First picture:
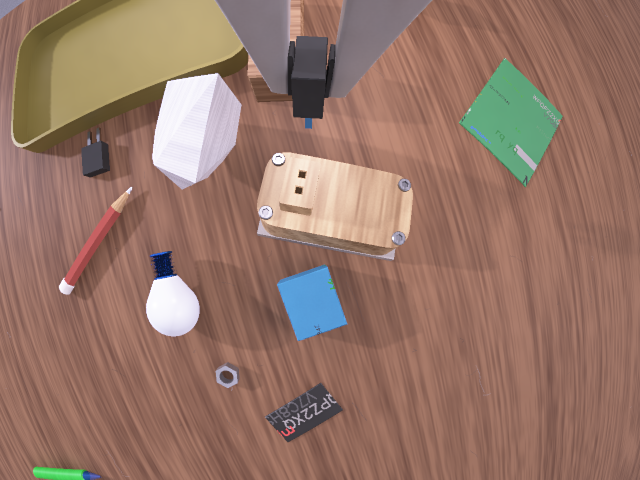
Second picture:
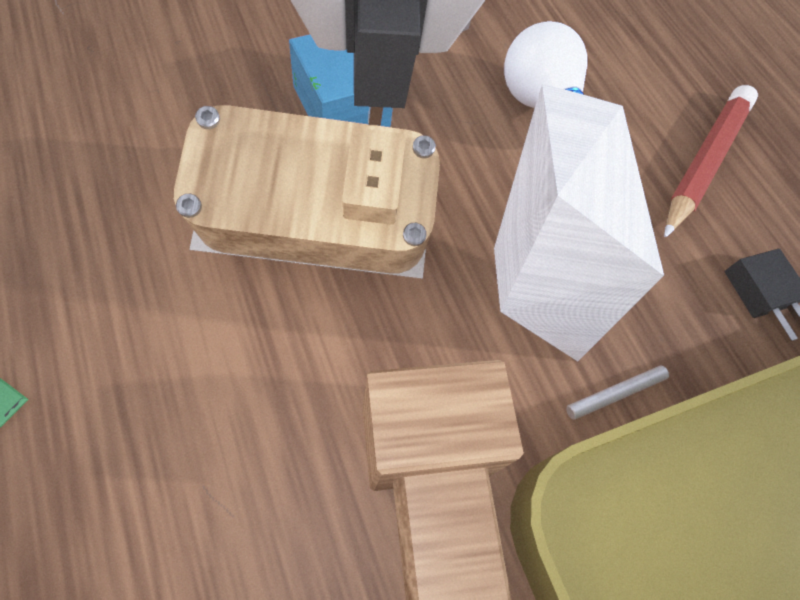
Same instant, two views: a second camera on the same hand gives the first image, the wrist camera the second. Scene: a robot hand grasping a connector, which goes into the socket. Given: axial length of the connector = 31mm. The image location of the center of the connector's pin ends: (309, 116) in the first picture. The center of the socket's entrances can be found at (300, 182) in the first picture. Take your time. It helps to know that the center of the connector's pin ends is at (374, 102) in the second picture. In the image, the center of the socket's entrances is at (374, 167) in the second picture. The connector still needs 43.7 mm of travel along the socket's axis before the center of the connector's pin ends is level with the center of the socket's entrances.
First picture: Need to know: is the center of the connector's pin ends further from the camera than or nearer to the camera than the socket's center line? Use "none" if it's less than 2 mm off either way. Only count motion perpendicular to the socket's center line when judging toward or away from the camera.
Further
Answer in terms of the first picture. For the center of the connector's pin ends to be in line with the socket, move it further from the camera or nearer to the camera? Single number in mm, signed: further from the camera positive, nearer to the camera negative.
-8
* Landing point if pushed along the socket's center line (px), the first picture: (304, 166)
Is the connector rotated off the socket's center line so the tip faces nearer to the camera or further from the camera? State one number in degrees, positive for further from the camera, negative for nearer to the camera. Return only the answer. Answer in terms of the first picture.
0
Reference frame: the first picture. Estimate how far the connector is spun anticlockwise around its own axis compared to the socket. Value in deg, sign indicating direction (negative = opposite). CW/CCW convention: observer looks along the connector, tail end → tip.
+7
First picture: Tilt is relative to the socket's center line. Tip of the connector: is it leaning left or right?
Right.
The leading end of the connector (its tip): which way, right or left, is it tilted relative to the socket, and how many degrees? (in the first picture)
Right, 2°
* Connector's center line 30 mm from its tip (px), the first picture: (310, 57)
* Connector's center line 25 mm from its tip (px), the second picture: (385, 10)
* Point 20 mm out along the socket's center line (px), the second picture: (377, 129)
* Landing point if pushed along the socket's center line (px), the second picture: (369, 193)
